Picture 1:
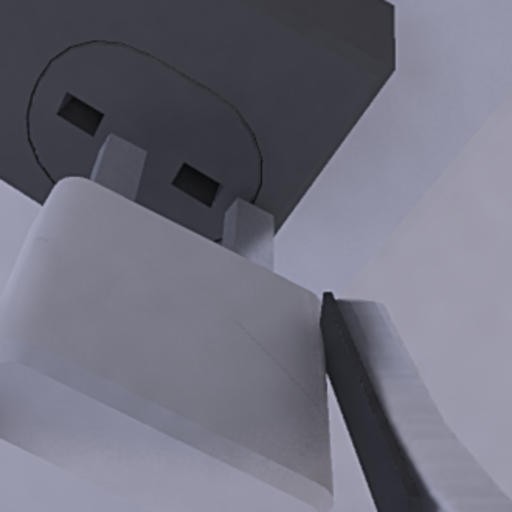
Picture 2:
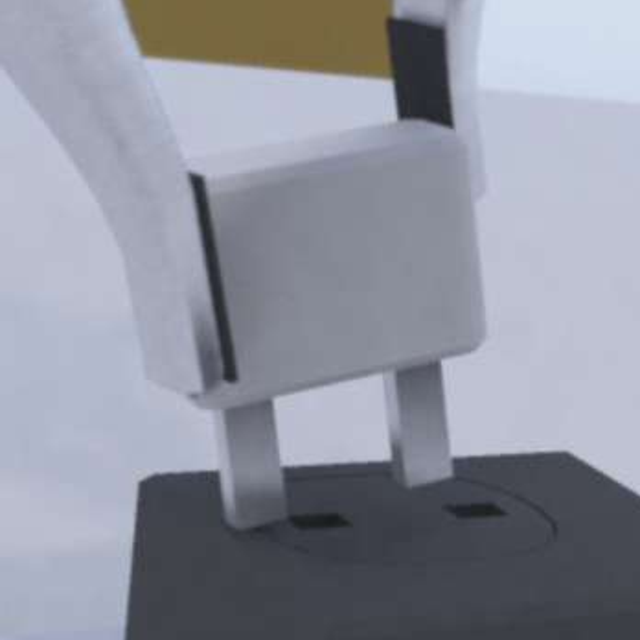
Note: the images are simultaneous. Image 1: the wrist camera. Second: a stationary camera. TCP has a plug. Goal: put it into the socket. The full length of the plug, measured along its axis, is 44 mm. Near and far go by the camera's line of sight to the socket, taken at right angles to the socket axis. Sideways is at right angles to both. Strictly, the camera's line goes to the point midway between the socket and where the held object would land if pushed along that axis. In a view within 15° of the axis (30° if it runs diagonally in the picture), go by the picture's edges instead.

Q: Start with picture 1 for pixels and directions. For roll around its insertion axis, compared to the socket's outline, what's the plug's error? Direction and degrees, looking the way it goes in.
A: Clockwise 3.1°

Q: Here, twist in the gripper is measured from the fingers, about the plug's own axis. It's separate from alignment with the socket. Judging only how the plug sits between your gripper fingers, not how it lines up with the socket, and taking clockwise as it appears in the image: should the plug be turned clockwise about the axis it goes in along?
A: No

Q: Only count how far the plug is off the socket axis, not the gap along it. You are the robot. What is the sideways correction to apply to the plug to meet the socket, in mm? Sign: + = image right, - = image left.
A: -9 mm

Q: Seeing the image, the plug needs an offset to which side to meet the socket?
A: The left

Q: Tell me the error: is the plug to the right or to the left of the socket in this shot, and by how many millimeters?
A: To the right, 9 millimeters

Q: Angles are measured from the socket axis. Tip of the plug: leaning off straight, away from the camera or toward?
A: Toward

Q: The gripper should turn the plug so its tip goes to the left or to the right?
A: So the tip goes to the right.

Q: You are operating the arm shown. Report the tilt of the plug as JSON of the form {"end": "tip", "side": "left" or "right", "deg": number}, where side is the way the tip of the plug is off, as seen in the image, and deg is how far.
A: {"end": "tip", "side": "left", "deg": 11.1}
